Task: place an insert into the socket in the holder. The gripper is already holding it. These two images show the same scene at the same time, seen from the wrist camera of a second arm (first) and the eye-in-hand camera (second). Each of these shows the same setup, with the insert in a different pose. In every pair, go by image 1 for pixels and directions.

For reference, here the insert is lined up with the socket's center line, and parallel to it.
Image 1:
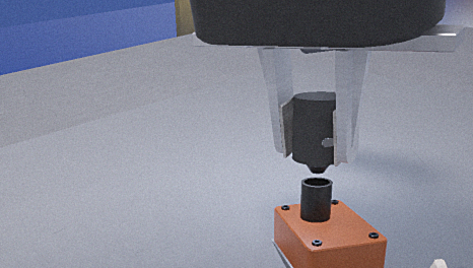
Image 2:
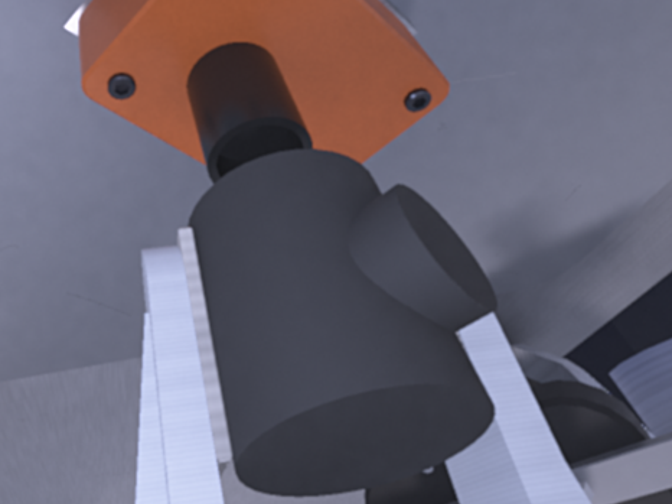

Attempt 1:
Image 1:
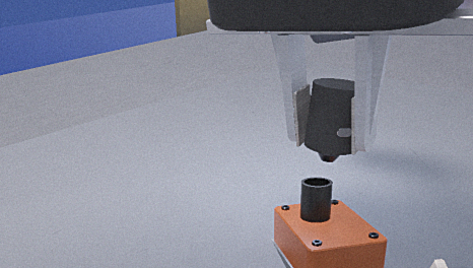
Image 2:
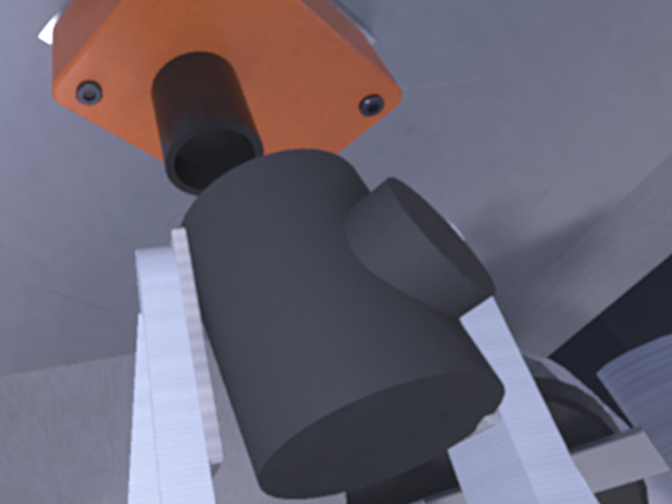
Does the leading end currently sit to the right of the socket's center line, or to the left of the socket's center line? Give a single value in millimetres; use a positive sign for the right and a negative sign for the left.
5

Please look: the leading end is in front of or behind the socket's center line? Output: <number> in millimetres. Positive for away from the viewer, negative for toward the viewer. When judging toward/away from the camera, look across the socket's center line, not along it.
3

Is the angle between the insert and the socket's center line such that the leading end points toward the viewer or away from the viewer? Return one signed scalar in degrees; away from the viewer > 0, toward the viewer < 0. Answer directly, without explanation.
3

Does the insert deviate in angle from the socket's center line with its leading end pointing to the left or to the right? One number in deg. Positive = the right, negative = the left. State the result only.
-6

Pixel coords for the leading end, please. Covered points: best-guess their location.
[327, 160]

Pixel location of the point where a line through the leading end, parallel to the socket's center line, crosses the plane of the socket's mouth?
[326, 180]

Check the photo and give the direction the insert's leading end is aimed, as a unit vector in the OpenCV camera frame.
[-0.07, 0.87, 0.50]
